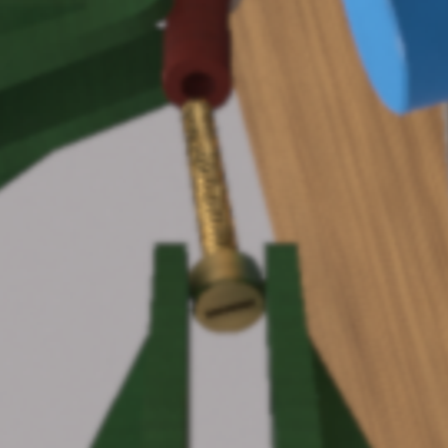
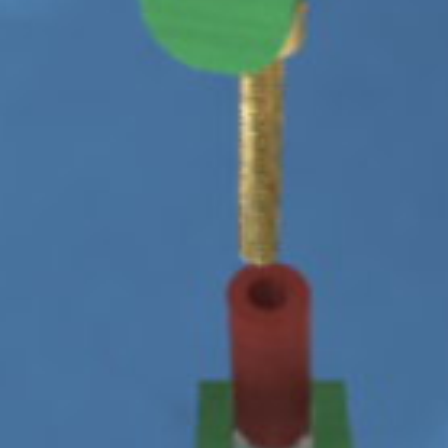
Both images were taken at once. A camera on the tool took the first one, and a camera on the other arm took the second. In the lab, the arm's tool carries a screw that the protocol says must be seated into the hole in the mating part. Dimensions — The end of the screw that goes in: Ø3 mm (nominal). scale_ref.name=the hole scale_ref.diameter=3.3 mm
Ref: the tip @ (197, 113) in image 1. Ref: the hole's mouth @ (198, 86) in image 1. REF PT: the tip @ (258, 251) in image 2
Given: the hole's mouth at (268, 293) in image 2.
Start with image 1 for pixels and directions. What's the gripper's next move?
Swing the screw's tail end 6.4 degrees left, pivoting on its tip. Shift the screw 1 mm to the far side. Then push it straight in.

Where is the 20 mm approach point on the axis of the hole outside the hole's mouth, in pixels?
(198, 252)

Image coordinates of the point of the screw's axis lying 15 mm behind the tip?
(218, 241)

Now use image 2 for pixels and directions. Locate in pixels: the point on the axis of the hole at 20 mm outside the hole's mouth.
(261, 89)

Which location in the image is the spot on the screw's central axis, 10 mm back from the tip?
(260, 140)

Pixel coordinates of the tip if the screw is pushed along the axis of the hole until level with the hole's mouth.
(259, 292)

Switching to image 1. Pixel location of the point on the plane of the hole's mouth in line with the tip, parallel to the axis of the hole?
(197, 80)

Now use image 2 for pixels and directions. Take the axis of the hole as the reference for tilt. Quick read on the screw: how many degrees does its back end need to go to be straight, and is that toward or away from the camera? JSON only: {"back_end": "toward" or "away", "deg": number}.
{"back_end": "toward", "deg": 5.9}

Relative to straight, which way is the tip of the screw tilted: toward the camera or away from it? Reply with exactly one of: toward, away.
toward
